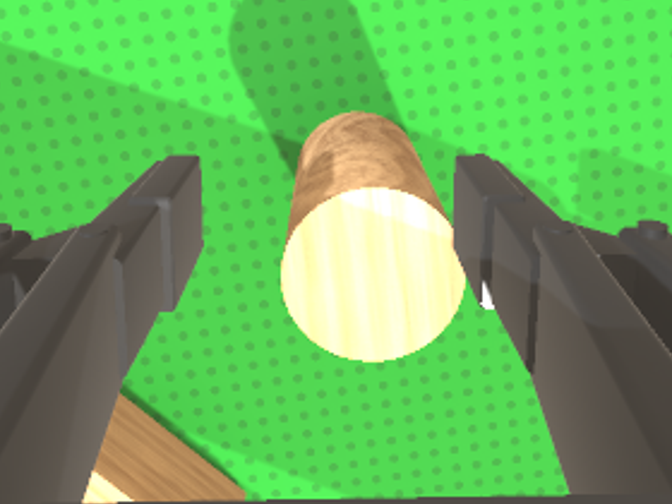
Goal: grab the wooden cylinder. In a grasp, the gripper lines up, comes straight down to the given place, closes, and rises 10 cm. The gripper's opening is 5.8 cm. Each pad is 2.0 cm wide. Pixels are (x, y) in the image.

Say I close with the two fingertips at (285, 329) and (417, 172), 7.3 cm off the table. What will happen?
It's held firmly, and lifts cleanly.
